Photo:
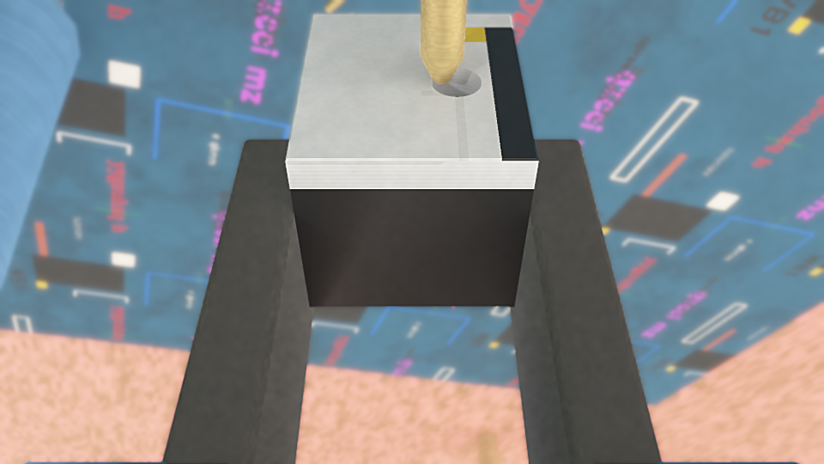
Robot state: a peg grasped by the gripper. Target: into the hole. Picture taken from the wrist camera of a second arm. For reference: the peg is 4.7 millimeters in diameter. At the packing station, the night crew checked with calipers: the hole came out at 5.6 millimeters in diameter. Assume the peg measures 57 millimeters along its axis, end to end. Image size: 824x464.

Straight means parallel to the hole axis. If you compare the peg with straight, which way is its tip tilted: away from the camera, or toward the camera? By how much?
Toward the camera, 9.3 degrees

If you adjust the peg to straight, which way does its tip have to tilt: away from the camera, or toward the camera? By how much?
Away from the camera, 9.3 degrees

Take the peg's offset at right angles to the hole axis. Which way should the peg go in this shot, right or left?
It should go right.
